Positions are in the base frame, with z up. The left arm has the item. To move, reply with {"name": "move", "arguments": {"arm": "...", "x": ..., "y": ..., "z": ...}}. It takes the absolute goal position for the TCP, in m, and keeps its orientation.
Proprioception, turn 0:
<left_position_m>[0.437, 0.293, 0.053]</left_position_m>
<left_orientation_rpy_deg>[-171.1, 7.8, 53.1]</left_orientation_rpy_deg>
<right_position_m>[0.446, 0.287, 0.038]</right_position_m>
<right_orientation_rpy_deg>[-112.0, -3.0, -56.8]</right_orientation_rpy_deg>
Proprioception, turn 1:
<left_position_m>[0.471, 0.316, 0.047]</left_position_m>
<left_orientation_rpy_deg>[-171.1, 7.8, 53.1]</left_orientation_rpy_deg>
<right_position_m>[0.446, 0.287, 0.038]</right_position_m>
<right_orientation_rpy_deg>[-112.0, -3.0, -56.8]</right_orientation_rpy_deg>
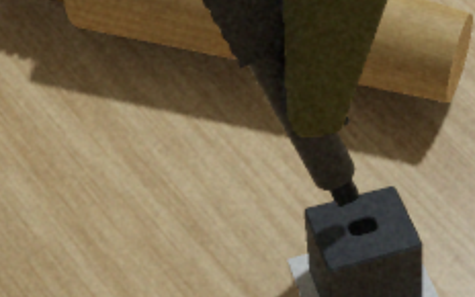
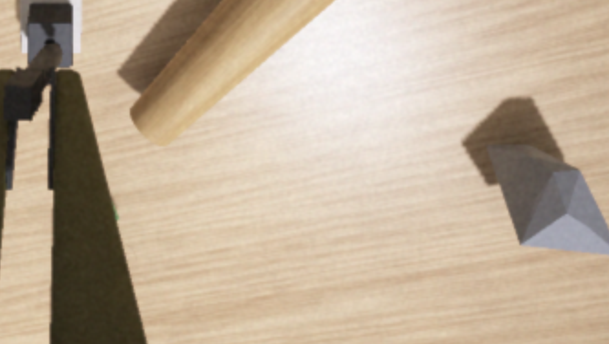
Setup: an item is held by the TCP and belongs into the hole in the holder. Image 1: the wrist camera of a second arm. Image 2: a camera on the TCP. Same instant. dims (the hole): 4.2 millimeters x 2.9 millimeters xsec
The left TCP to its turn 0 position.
{"name": "move", "arguments": {"arm": "left", "x": 0.437, "y": 0.293, "z": 0.053}}
